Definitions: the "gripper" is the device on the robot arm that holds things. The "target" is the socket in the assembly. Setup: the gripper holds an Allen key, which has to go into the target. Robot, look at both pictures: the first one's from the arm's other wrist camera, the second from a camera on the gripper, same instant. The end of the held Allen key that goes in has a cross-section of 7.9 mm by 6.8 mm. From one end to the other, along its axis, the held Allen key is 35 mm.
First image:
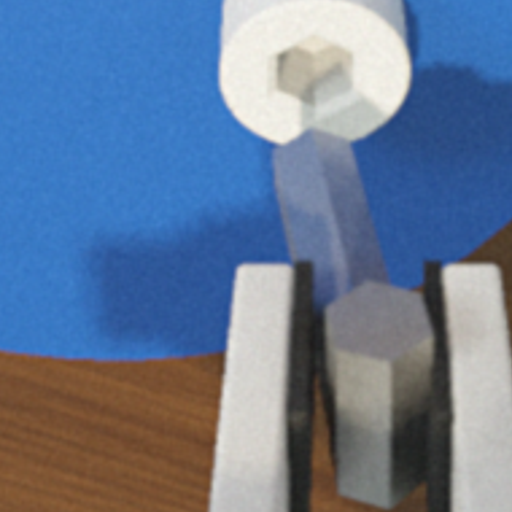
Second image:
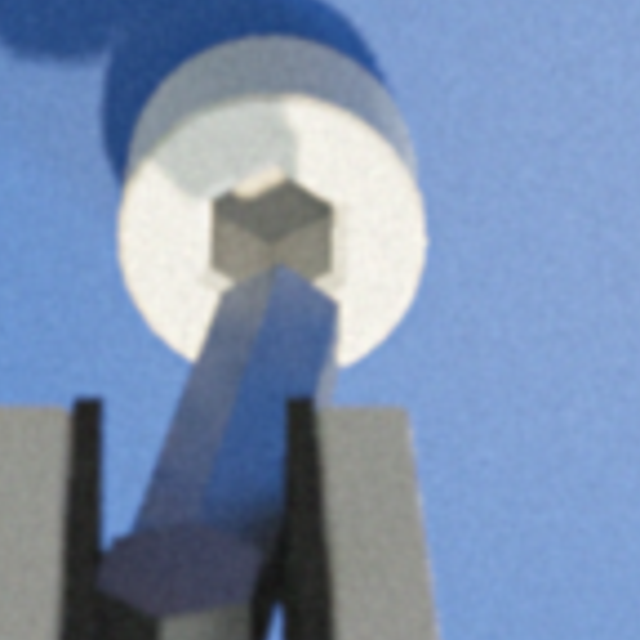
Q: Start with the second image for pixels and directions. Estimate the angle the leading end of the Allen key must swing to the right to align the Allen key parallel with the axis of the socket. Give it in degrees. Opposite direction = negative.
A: -8
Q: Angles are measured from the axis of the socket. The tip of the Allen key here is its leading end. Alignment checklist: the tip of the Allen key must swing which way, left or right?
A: left
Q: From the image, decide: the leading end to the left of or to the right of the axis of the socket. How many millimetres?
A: Right, 0.6 mm
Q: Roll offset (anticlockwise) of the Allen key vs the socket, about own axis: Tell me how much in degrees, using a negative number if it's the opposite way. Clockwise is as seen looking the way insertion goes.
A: 1
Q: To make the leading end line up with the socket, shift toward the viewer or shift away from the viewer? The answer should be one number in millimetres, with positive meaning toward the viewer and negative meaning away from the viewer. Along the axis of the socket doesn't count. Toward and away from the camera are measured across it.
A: 0.0
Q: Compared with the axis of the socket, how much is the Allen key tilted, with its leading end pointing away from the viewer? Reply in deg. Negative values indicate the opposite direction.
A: -2
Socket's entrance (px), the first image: (315, 77)
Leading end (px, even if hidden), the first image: (310, 157)
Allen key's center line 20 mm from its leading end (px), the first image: (351, 320)
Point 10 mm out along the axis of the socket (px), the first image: (317, 147)
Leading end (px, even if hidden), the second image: (281, 324)
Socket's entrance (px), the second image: (270, 241)
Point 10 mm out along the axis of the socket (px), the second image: (269, 314)
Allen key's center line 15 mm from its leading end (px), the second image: (237, 464)
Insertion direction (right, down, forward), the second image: [0.04, -0.20, 0.98]
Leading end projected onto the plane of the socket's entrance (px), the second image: (281, 241)
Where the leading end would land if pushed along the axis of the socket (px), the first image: (308, 78)
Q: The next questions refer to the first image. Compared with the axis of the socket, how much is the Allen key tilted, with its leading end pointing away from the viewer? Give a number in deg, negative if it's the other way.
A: 2
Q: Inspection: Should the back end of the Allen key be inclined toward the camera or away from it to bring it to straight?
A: The back end should be inclined 2° away from the camera.
